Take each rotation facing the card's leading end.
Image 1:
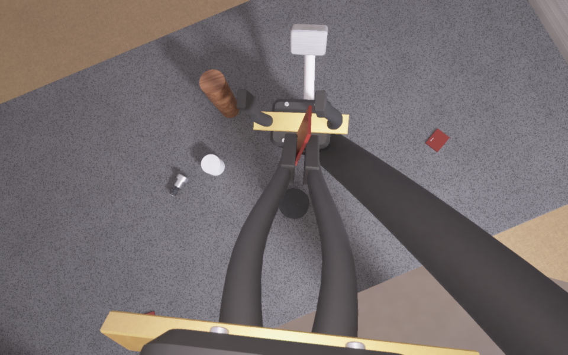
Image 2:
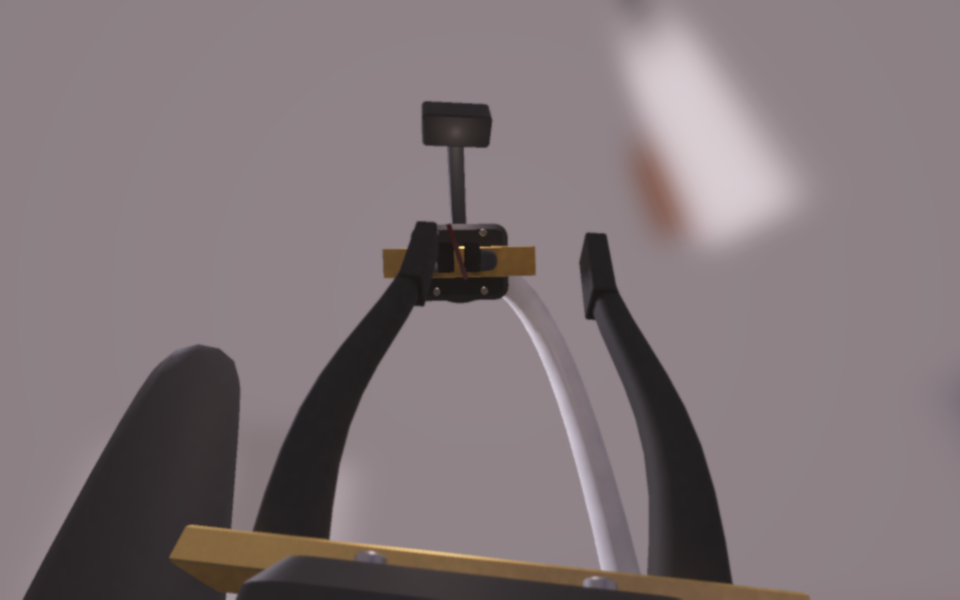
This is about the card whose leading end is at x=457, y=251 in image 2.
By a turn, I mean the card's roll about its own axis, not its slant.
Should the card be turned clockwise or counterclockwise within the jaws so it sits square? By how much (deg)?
Clockwise, 16.9 degrees

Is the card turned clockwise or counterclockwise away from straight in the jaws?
Counterclockwise
